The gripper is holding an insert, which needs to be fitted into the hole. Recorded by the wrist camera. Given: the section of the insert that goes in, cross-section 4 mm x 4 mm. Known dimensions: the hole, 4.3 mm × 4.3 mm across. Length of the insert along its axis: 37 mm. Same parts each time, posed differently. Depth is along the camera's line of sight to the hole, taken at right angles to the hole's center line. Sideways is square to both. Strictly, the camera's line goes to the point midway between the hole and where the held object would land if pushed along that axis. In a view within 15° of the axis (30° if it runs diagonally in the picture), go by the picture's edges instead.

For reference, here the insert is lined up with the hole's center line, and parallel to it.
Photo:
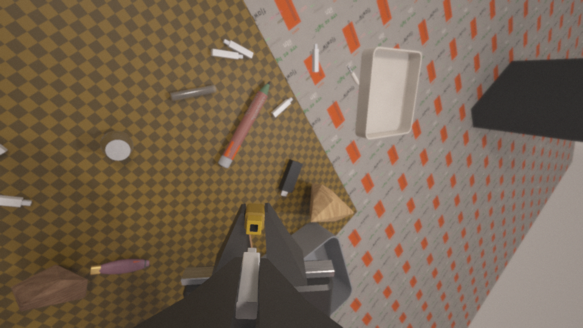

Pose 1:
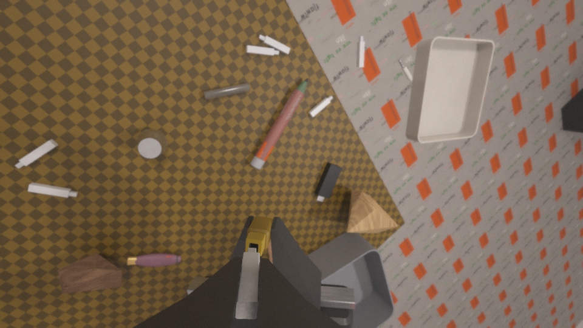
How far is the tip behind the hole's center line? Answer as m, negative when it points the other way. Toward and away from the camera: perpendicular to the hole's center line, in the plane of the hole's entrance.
+0.0001

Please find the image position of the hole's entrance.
(253, 247)

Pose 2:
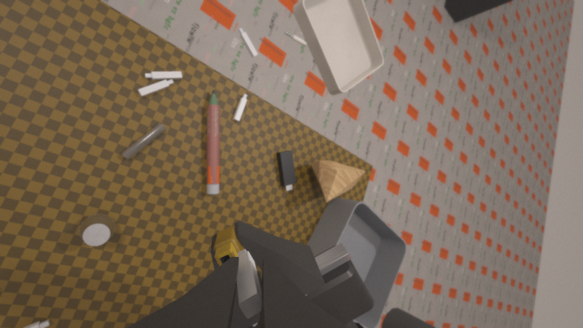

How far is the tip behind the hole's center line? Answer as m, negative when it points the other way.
-0.0047

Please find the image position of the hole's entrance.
(226, 260)

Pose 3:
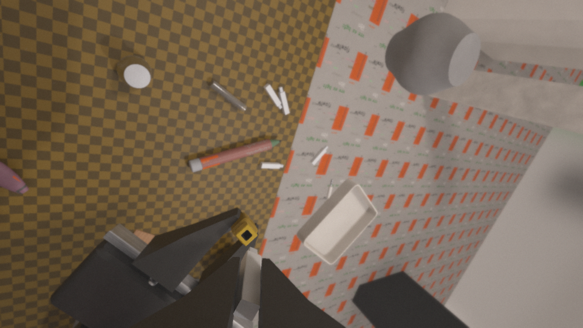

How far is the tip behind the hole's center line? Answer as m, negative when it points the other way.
+0.0034

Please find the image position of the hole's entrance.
(246, 235)

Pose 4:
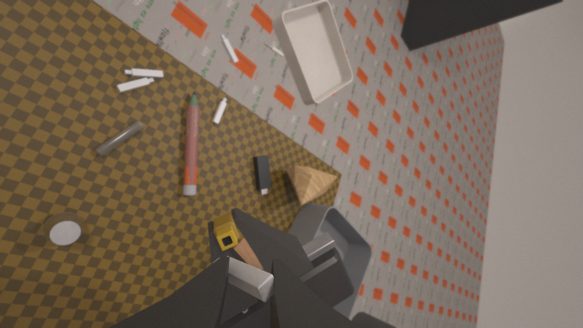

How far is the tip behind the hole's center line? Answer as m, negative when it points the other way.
+0.0048

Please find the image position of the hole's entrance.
(227, 241)

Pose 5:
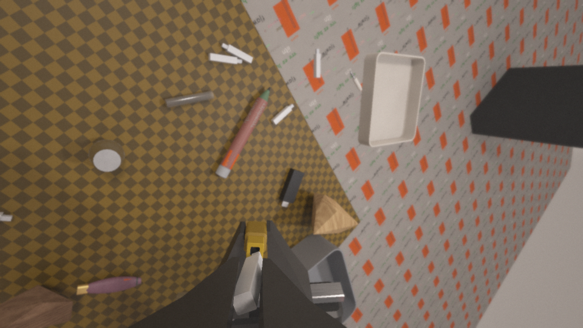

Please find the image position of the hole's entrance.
(254, 251)

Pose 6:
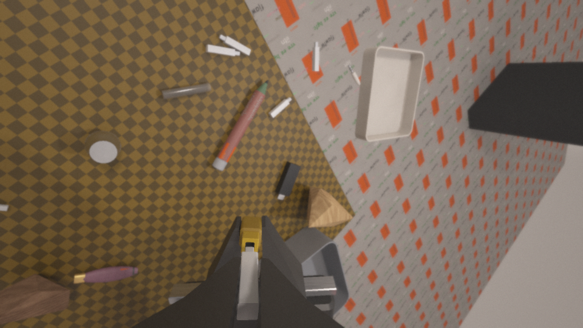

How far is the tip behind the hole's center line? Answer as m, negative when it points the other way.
-0.0023

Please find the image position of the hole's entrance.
(249, 246)

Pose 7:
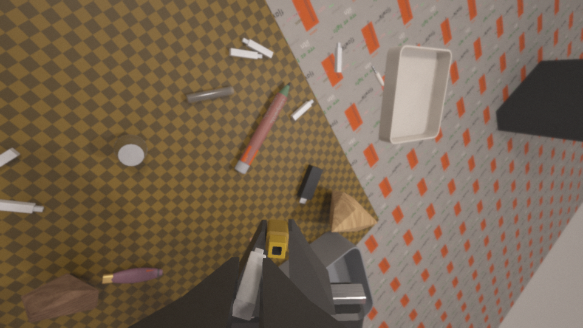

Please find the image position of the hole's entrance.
(276, 250)
